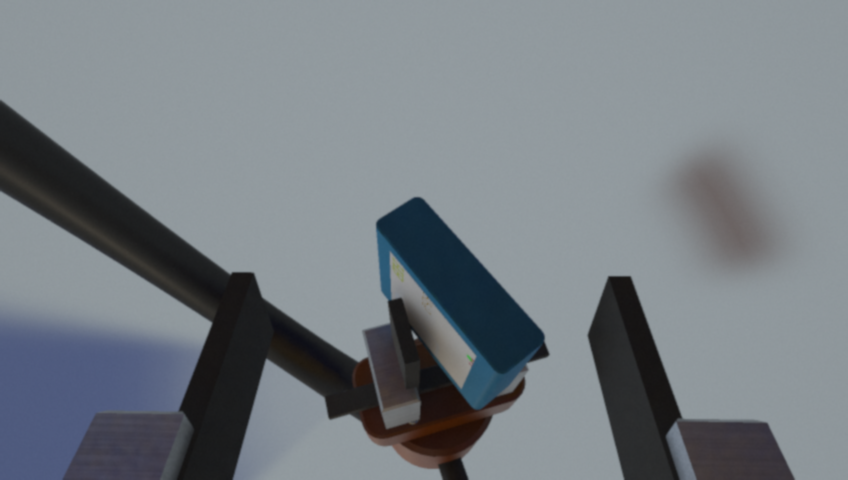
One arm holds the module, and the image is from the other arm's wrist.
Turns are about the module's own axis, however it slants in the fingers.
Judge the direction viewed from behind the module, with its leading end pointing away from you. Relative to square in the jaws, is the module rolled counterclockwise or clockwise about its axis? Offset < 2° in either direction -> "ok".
clockwise
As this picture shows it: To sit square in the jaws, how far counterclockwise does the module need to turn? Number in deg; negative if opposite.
-22
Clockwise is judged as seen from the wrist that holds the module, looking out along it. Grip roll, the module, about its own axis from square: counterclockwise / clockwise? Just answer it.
clockwise
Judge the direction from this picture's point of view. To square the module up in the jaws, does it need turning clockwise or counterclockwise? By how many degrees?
22° clockwise
